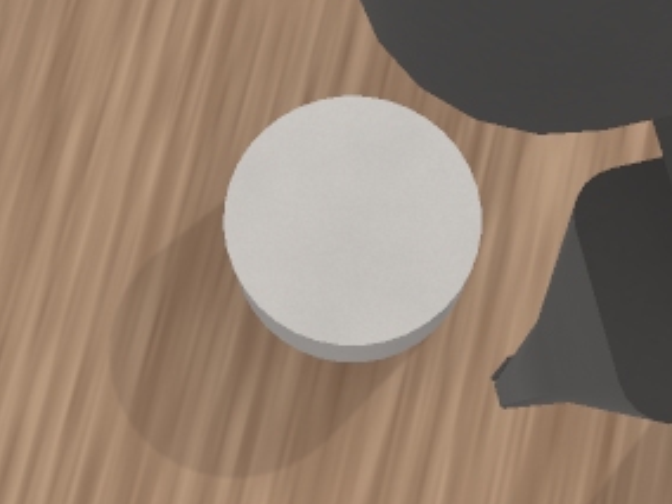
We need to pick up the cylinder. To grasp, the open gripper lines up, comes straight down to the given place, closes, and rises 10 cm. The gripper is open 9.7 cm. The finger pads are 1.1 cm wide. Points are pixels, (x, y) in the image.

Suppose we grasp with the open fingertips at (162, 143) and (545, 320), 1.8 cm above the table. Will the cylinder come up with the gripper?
Yes.
